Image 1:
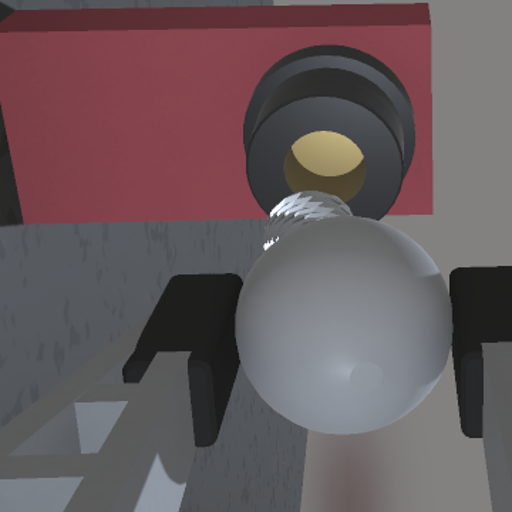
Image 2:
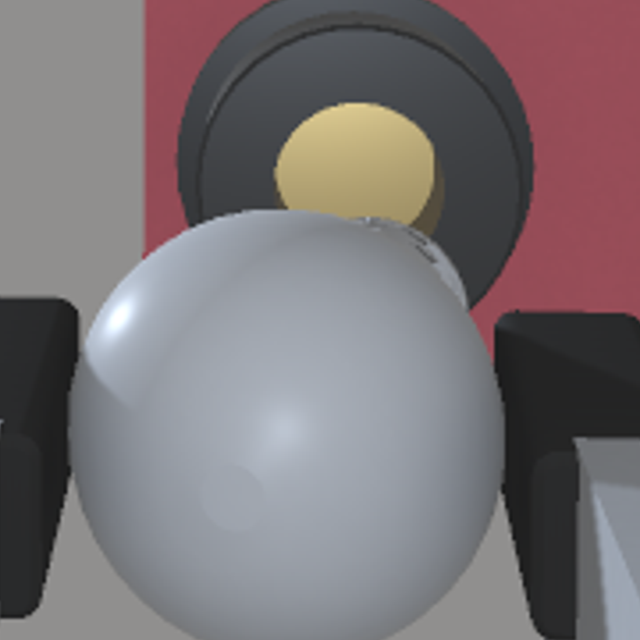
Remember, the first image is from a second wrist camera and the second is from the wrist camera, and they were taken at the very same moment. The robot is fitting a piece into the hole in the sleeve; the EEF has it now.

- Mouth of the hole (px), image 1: (325, 169)
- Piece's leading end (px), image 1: (309, 232)
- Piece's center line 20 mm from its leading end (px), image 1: (335, 300)
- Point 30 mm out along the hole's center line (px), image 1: (311, 261)
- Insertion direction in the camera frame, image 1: [-0.04, -0.42, 0.91]
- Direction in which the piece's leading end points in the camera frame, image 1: [-0.26, -0.35, 0.90]
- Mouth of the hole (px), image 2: (358, 187)
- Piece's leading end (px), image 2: (376, 308)
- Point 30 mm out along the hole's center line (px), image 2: (373, 258)
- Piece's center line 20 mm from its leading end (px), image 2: (308, 398)
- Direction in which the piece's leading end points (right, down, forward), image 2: [0.31, -0.03, 0.95]
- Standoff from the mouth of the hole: 28.5 mm
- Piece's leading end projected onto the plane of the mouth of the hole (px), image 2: (362, 233)
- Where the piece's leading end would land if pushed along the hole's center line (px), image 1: (322, 149)

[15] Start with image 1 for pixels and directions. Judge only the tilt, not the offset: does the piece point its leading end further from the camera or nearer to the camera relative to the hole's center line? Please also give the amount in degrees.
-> 6° further

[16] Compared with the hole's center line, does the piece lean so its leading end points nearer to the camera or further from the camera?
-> Further

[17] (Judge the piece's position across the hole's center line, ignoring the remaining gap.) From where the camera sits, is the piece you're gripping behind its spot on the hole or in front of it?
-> In front

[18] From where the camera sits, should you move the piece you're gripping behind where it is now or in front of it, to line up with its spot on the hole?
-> Behind

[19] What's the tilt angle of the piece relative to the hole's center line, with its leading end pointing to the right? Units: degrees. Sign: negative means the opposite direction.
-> -12

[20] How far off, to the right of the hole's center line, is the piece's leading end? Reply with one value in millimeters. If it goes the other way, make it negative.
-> -0.9

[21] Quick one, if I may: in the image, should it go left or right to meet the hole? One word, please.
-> right
